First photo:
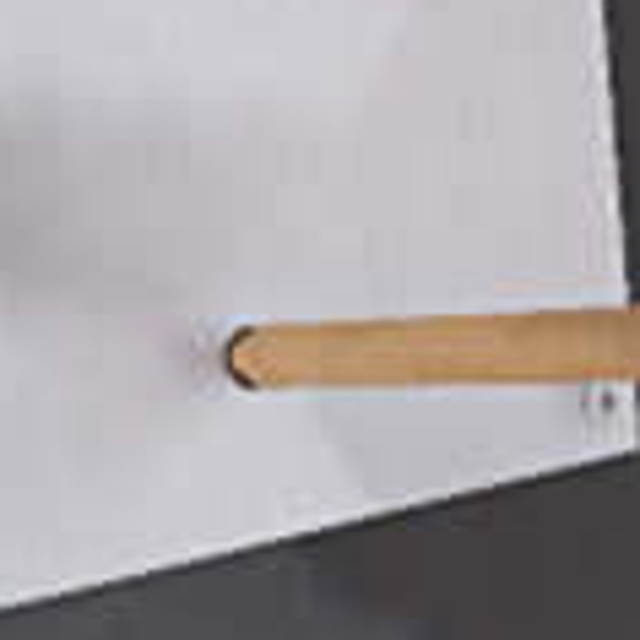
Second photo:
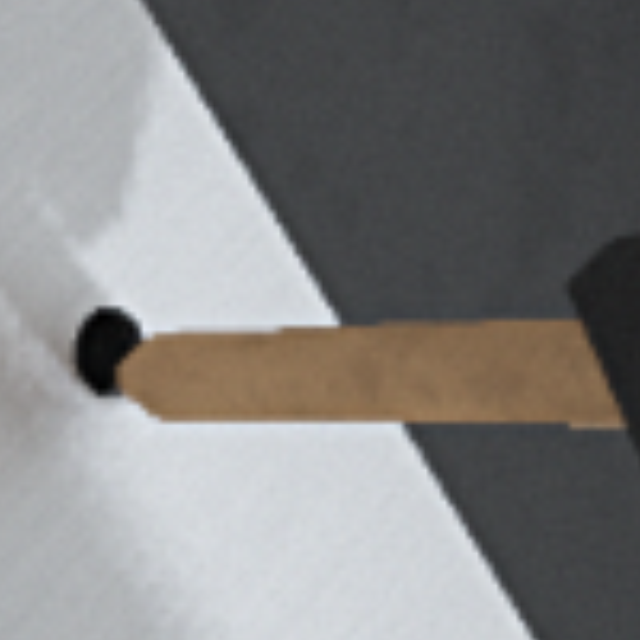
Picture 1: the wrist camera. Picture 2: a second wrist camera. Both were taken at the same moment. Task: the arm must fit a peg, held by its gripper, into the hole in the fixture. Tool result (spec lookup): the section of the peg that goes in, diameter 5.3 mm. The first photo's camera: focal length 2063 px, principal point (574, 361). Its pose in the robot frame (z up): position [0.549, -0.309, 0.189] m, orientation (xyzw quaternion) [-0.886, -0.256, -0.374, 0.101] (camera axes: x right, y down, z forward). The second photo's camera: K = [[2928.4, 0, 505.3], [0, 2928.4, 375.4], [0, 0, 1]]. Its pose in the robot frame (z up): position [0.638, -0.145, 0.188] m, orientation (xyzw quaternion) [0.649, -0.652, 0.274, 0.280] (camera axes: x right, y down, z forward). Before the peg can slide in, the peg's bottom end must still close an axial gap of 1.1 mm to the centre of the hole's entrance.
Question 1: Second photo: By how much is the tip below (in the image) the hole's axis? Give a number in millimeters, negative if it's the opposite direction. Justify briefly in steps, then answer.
Tip at (133, 376), hole at (110, 351)
Gap along the axis ≈ 1.1 mm
Pushed straight in, it lands at (122, 376)
Its miss has a component of 24.8 px down in the image
Scale that way ≈ 16.64 px/mm
Offset = 24.8 / 16.64 = 1.5 mm
Answer: +1.5

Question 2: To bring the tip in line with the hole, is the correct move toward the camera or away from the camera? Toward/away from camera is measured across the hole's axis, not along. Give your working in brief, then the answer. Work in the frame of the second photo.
The second photo: tip at (133, 376), hole at (110, 351)
The first photo: tip at (243, 357), hole at (252, 357)
Let g be the gap along the axis, d the offset away from the second photo's camera, and s the offset downward in the second photo
s ≈ 1.5 mm
In the second photo it looks 1.4 mm out along the axis: 0.62 g + 0.78 d - 0.01 s = 1.4
In the first photo it looks -0.8 mm out along the axis: 0.6 g - 0.42 d - 0.68 s = -0.8
Solving: g = 1.1 mm, d = 1.0 mm
Answer: Toward

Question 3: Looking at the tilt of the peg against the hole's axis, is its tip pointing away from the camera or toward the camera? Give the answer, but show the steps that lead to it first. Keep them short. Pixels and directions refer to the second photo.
Tip at (133, 376)
30 mm back along its center line: (473, 372)
If it were straight, that would be at (493, 380)
The difference has a component of 19.5 px toward the camera
At about 13.25 px/mm, that's 19.5 / 13.25 = 1.5 mm
Its tail end leans asin(1.5 / 30) = 3° that way, so its tip points away from the camera
Answer: Away

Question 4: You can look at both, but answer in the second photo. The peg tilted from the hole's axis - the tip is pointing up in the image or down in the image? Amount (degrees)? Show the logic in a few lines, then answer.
Tip at (133, 376)
30 mm back along its center line: (473, 372)
If it were straight, that would be at (493, 380)
The difference has a component of 7.4 px up in the image
At about 18.98 px/mm, that's 7.4 / 18.98 = 0.4 mm
Its tail end leans asin(0.4 / 30) = 1° that way, so its tip points down in the image
Answer: 1 degree down
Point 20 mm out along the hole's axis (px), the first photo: (409, 360)
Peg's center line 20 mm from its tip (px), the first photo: (408, 351)
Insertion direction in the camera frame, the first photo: [-0.71, -0.01, 0.70]
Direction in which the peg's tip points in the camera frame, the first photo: [-0.74, 0.02, 0.67]
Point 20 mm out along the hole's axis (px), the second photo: (337, 351)
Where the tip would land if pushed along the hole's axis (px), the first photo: (235, 357)
